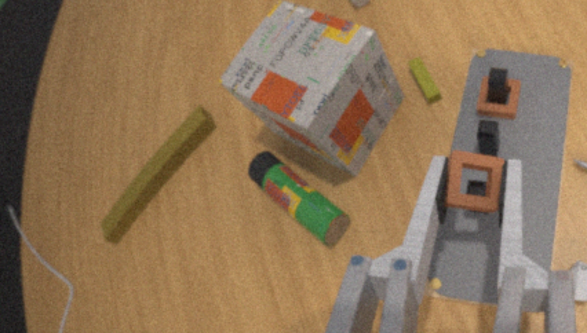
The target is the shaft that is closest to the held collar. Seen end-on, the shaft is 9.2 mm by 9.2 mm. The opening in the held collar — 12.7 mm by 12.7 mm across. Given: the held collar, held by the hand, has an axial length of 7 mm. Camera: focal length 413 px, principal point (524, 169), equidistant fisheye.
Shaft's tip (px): (476, 189)

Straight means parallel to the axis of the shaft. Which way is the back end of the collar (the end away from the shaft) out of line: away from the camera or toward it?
Toward it

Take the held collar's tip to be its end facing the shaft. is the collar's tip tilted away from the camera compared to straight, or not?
yes
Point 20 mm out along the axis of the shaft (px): (472, 174)
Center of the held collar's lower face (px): (471, 184)
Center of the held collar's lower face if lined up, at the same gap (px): (473, 178)
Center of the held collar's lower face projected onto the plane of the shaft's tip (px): (475, 194)
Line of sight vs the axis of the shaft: 18°
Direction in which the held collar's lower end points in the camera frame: [-0.37, 0.25, 0.89]

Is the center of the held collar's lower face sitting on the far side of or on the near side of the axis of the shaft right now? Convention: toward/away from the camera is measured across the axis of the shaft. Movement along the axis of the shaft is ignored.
Near side

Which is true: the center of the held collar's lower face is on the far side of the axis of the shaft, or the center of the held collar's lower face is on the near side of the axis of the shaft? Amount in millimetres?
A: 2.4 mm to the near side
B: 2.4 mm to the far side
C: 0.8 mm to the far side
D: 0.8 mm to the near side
A
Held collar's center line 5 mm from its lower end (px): (474, 181)

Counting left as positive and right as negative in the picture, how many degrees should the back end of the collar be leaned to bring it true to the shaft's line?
18°

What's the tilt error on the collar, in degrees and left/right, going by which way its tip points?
18° left
